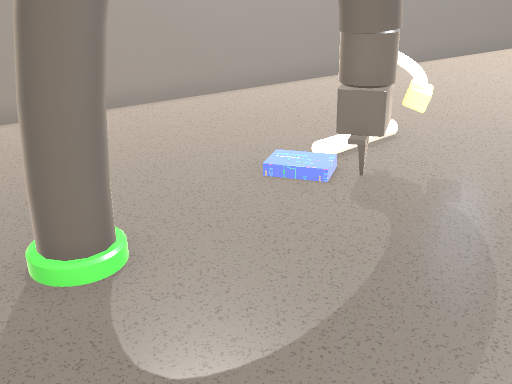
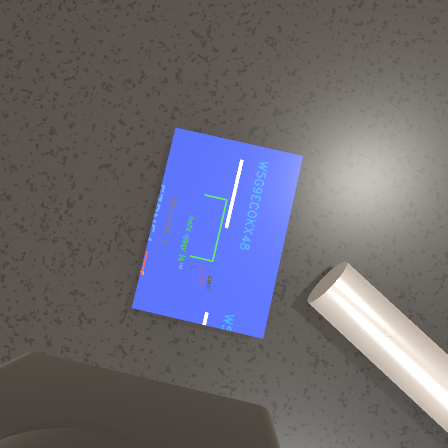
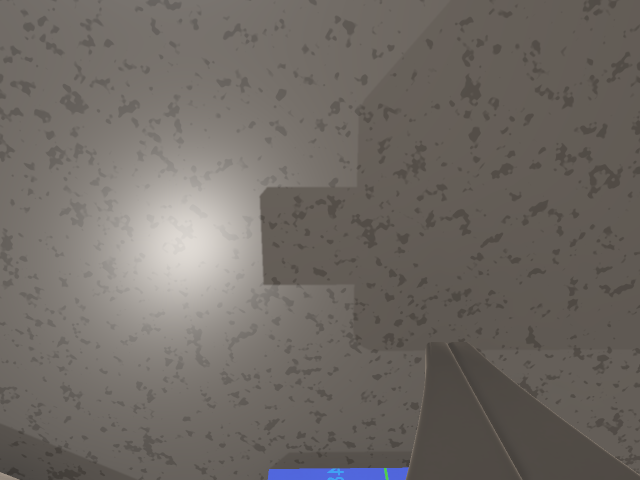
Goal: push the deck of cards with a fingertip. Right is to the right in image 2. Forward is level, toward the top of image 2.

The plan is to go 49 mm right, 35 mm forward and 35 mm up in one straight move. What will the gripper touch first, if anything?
Nothing
